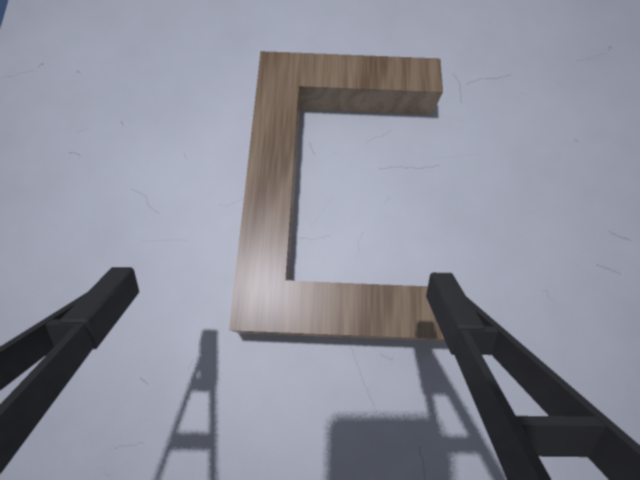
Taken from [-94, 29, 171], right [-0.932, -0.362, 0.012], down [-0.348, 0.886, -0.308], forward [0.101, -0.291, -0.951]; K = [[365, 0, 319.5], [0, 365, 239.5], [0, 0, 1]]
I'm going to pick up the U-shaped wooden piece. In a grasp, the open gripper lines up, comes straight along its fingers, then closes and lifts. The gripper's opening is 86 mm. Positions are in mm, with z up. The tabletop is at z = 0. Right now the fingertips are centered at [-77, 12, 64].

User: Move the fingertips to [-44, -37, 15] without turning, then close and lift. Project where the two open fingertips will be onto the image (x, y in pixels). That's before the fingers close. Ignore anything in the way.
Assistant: [176, 180] and [358, 183]

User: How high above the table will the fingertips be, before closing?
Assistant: 15 mm

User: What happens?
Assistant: It's held firmly, and lifts cleanly.

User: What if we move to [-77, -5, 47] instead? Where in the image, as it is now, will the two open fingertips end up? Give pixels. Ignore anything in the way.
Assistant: [185, 244] and [426, 248]

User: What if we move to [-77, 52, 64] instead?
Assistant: [62, 415] and [386, 420]
